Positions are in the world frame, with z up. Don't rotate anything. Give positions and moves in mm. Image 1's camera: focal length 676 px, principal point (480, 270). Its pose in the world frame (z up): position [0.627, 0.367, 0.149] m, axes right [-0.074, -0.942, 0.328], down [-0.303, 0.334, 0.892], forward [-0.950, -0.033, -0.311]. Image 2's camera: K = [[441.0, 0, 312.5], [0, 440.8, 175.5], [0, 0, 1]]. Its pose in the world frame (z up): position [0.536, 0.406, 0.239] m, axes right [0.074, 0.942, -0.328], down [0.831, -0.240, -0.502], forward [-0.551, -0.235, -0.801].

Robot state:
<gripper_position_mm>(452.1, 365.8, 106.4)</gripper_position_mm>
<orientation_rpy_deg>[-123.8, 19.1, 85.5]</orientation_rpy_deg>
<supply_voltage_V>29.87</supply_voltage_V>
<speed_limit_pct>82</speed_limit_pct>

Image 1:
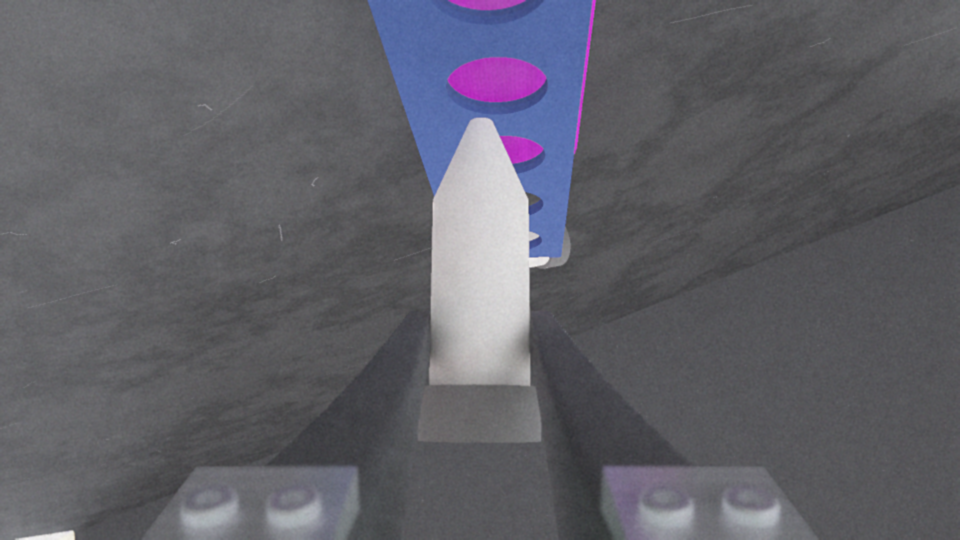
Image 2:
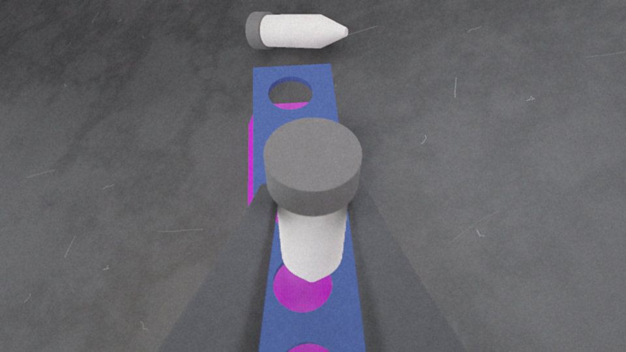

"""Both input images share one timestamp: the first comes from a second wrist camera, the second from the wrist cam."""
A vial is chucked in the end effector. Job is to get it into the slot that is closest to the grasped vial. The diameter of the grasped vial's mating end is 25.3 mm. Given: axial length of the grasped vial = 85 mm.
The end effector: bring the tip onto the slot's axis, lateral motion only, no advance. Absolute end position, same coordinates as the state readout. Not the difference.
(450.6, 361.7, 107.8)
